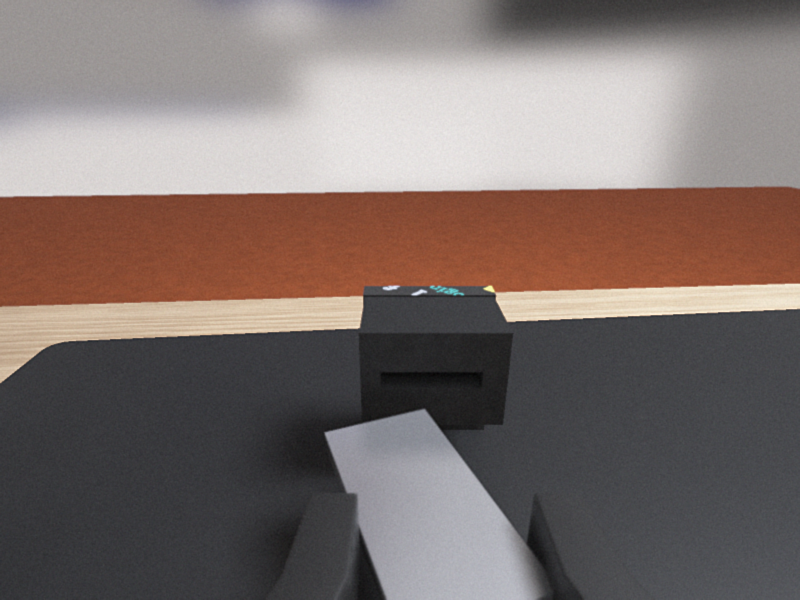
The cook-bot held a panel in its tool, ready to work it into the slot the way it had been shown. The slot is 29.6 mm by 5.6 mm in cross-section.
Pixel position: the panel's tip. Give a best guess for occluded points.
[376, 427]
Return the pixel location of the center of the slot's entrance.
[431, 380]
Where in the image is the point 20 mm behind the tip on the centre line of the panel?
[403, 476]
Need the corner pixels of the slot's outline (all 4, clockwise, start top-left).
[380, 371], [483, 371], [481, 388], [380, 388]
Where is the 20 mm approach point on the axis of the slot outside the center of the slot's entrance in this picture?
[437, 424]
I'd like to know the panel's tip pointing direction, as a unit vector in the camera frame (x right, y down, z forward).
[-0.36, -0.34, 0.87]
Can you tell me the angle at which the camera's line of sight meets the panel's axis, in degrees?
41°
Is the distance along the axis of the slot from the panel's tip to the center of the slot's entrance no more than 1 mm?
no
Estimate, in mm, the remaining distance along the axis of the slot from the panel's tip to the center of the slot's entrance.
11.4 mm
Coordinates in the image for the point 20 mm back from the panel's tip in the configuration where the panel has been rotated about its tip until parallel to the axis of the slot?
[373, 482]
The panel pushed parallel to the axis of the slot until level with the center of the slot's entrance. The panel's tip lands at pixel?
[377, 402]
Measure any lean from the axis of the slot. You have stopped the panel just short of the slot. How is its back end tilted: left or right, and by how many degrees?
Right, 21°
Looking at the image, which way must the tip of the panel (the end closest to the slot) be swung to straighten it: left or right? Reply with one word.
right
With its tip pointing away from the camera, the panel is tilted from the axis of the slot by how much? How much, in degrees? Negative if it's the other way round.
1
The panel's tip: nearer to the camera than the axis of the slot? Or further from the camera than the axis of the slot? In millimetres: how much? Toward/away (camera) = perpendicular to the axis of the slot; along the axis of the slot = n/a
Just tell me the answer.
further, 7.1 mm
